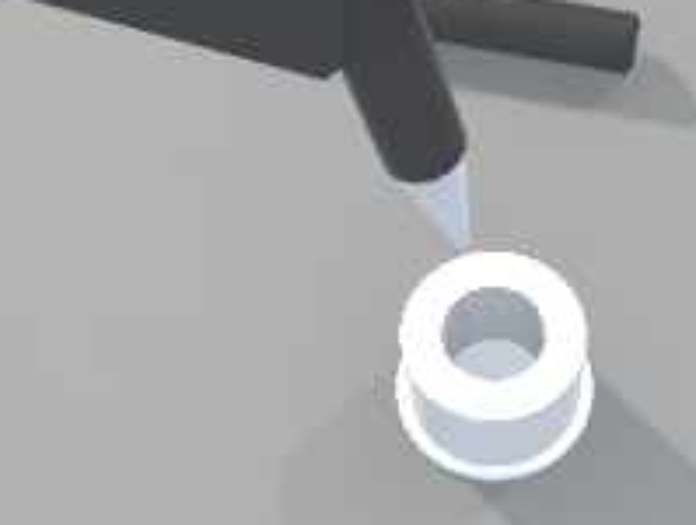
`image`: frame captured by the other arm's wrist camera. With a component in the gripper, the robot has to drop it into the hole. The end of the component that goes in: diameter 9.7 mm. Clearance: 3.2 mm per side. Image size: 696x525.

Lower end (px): (462, 242)
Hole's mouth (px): (493, 333)
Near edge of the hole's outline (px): (495, 381)
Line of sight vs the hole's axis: 26°
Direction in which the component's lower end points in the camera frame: [0.19, 0.44, 0.88]
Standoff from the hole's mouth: 29.7 mm
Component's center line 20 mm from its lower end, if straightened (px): (457, 159)
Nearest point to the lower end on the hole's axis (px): (491, 235)
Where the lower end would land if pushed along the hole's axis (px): (468, 339)
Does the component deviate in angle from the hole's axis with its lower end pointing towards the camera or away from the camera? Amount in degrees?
7° towards
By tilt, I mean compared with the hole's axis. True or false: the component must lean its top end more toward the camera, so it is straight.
True
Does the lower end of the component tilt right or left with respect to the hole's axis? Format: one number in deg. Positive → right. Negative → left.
12
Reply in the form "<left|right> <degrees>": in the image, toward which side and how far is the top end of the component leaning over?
left 12
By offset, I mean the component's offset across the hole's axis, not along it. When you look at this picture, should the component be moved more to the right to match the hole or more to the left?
right
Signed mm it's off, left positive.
3.9 mm
